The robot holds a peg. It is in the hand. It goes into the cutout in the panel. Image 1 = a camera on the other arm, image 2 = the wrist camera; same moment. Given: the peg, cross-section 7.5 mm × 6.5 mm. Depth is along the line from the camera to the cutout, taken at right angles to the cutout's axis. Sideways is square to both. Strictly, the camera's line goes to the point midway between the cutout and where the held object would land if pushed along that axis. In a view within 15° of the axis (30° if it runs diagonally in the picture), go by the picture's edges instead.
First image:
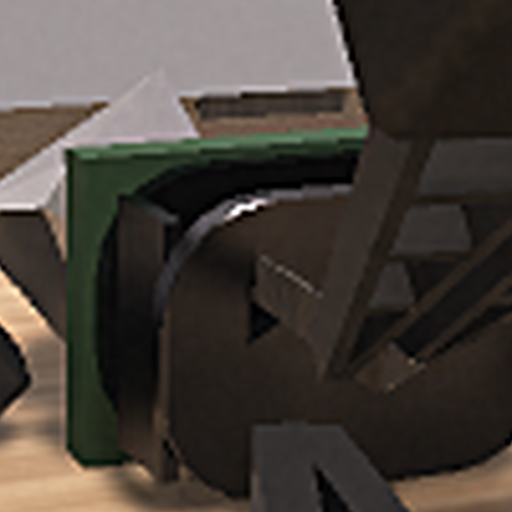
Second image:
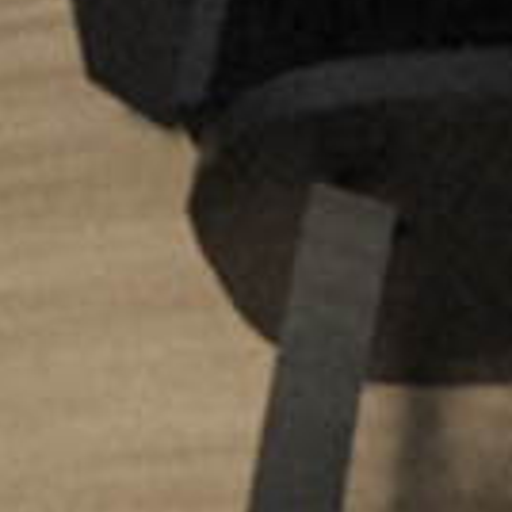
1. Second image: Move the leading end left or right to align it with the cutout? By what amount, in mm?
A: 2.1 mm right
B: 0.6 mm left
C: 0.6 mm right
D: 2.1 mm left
A
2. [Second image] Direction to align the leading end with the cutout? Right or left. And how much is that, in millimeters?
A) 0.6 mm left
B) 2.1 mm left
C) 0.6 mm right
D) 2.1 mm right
D
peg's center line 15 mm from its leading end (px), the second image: [316, 359]
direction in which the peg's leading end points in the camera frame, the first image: [-0.34, -0.35, 0.88]
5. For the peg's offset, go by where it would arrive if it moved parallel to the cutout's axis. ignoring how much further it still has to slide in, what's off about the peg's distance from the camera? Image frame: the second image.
it's too close
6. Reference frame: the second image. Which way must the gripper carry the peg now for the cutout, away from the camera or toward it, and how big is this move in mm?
Away from the camera, 6.2 mm.
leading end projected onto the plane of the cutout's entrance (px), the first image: [263, 273]
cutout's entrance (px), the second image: [368, 232]
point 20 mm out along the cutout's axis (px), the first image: [322, 350]
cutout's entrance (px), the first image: [263, 315]
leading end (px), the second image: [347, 205]
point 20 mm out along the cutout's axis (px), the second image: [348, 432]
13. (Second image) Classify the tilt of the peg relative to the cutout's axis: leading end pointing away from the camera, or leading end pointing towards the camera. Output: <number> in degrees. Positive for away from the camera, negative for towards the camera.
-2
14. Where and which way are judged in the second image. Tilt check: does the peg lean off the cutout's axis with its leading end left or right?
right
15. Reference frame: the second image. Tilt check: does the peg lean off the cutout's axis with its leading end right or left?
right
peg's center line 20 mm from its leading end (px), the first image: [317, 311]
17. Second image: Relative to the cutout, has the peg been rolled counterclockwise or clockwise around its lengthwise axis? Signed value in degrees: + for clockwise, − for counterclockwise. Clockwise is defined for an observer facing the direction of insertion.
2
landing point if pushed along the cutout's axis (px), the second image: [349, 190]
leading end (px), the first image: [267, 276]
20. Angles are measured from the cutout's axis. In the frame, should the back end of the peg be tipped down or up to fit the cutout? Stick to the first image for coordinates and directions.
up
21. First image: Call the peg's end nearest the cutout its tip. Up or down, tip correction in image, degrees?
Down 3°
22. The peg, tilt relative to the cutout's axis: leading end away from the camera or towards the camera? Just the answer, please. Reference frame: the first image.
away
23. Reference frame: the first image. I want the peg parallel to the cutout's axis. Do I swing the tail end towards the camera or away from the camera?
away
